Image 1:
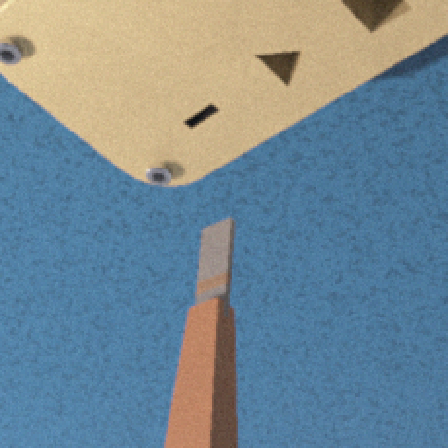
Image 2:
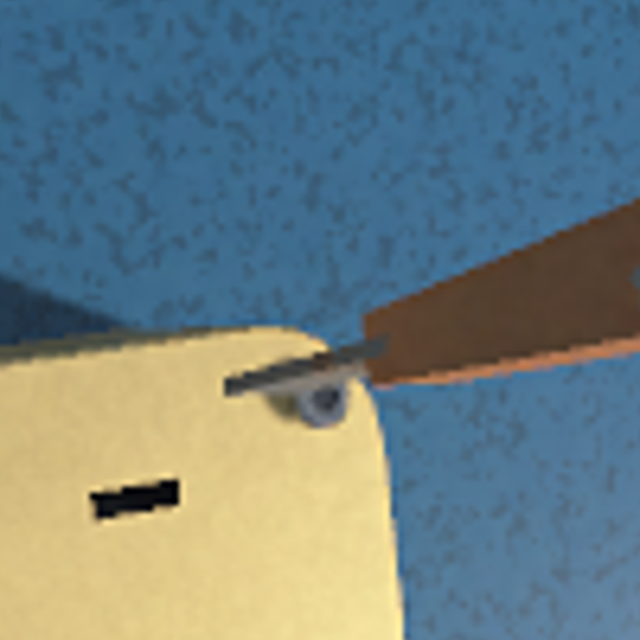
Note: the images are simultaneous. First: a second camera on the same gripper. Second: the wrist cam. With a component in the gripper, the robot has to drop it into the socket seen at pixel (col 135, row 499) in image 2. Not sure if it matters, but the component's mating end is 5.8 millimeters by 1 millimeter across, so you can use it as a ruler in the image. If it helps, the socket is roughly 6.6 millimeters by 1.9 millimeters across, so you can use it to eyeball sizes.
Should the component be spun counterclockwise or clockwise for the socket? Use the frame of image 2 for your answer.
Counterclockwise
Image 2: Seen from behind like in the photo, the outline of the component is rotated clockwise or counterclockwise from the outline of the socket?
clockwise
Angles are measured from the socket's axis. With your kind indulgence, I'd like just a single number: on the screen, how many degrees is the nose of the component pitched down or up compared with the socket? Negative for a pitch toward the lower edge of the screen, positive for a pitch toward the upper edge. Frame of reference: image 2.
-7°
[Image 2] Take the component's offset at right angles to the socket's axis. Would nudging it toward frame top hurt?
Yes
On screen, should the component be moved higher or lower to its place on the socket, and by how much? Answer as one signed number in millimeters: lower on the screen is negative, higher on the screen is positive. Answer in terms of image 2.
-7 mm
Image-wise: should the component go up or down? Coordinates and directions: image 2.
Down
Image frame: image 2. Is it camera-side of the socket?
Yes.
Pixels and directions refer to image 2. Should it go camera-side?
No.
